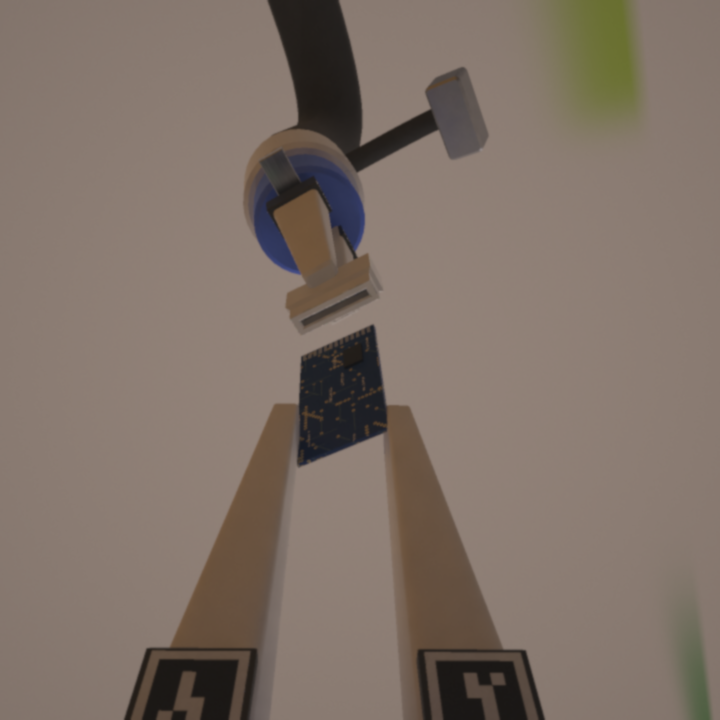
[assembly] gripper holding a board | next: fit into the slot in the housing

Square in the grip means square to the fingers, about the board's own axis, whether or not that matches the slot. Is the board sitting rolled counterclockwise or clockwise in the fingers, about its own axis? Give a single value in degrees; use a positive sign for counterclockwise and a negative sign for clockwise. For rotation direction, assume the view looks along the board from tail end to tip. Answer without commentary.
28
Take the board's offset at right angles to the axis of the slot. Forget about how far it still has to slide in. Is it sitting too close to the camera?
Yes
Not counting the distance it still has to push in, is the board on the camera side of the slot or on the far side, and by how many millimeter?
On the camera side, 3.6 mm.
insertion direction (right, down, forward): [-0.05, -0.51, 0.86]
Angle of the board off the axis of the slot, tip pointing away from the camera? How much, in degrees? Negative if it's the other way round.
-2
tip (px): [337, 341]
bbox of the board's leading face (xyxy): [301, 323, 375, 359]
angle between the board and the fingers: 5°
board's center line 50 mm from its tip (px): [341, 436]
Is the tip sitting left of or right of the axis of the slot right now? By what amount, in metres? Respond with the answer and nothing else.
right, 0.0008 m
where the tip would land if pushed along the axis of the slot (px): [336, 300]
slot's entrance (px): [334, 308]
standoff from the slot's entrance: 0.0329 m
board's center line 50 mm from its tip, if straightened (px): [341, 431]
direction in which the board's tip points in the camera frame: [-0.05, -0.54, 0.84]
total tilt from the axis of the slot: 2°
